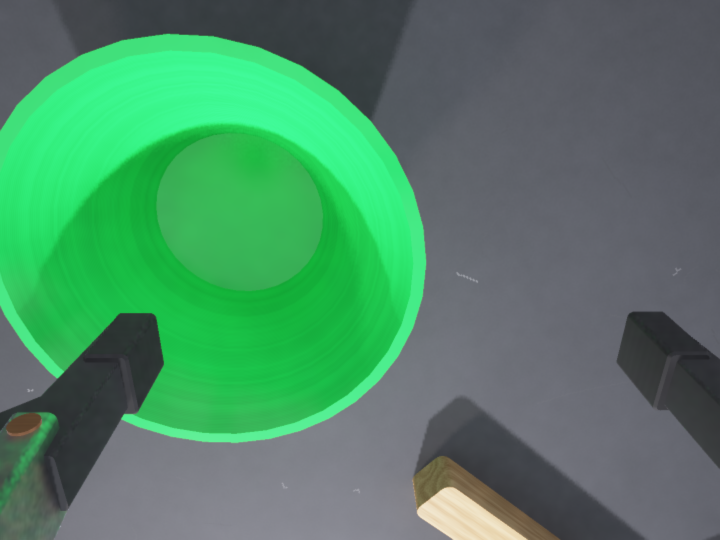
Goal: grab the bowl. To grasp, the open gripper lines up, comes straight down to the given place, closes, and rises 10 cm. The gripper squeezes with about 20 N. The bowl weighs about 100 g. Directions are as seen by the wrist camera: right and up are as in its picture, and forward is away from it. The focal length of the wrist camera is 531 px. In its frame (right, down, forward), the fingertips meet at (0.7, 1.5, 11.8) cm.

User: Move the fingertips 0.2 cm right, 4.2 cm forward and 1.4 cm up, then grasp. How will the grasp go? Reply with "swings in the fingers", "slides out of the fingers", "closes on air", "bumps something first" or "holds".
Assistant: swings in the fingers

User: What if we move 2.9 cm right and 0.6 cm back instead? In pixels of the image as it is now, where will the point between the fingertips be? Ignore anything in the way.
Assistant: (532, 342)

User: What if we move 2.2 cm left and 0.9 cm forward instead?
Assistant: (298, 334)

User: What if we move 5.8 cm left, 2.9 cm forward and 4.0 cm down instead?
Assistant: (175, 471)

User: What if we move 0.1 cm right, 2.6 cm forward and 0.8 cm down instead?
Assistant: (390, 354)

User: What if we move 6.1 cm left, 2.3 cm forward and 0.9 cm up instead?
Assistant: (158, 293)

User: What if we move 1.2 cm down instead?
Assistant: (395, 391)

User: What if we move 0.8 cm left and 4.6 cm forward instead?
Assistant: (357, 318)

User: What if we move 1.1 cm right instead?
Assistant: (443, 339)
